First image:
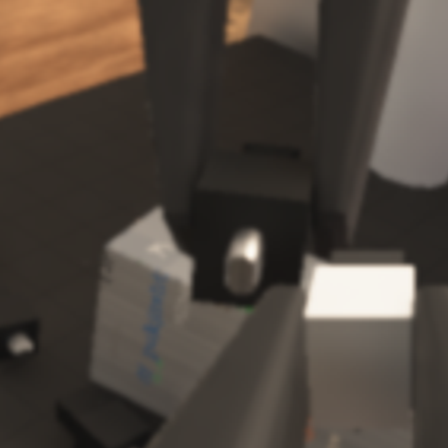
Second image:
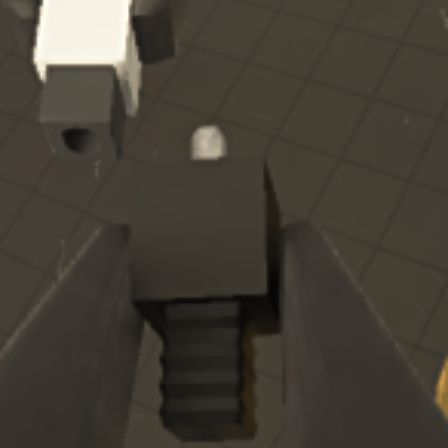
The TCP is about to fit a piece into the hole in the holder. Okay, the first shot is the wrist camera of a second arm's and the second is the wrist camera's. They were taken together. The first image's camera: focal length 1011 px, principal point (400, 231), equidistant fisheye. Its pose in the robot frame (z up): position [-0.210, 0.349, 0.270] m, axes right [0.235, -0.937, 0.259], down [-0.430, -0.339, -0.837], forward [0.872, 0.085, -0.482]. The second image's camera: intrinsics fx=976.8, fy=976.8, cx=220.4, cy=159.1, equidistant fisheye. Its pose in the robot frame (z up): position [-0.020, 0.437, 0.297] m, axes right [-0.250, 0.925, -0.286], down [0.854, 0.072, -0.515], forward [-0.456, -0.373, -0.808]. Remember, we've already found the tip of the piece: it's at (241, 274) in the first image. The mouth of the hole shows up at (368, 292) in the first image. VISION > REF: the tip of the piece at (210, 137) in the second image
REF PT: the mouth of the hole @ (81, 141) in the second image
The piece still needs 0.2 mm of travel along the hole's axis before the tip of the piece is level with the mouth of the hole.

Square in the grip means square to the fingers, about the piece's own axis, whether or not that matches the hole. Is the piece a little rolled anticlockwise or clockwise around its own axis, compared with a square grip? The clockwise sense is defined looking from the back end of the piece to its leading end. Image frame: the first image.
anticlockwise

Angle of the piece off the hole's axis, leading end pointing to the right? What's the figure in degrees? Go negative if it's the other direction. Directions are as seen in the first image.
2

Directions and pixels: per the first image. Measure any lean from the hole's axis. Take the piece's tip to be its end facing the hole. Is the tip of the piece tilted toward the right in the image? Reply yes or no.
yes

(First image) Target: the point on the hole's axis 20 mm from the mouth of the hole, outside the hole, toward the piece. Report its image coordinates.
(374, 240)

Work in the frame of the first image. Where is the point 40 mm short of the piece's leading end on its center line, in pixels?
(268, 183)

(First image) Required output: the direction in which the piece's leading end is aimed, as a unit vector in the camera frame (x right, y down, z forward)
[0.02, 0.39, -0.92]

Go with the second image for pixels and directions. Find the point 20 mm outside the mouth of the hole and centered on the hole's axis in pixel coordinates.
(68, 268)

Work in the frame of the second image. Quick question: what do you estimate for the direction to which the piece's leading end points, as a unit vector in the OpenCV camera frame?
[0.00, -0.90, 0.43]

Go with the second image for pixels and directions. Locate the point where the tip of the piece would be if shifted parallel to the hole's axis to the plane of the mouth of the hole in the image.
(210, 135)

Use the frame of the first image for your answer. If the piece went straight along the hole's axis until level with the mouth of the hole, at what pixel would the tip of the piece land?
(240, 275)
